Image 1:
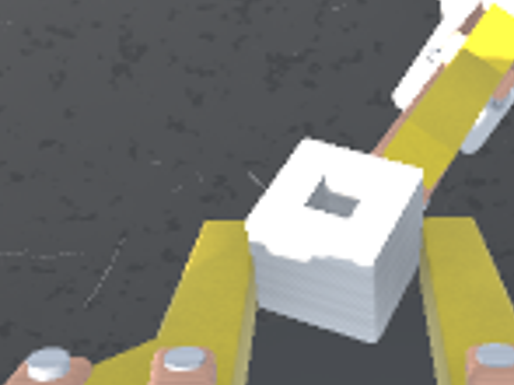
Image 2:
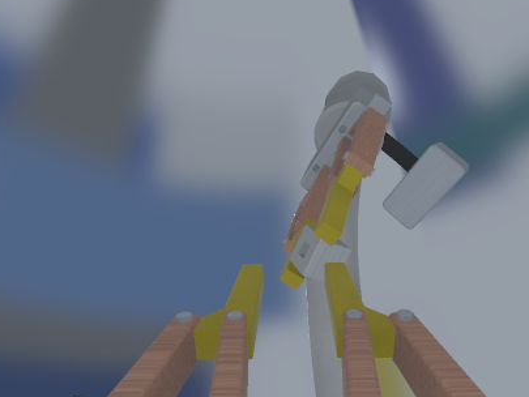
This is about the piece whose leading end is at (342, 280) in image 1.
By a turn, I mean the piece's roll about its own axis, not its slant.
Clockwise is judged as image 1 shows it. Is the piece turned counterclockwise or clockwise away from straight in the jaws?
Clockwise
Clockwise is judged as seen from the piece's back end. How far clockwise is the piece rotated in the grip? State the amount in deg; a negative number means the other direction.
25
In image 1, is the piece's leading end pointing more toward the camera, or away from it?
Away
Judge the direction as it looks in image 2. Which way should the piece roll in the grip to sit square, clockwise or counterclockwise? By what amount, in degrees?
Clockwise, 25°
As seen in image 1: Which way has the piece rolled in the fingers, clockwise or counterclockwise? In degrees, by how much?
Clockwise, 25°
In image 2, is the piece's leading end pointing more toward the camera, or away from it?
Toward
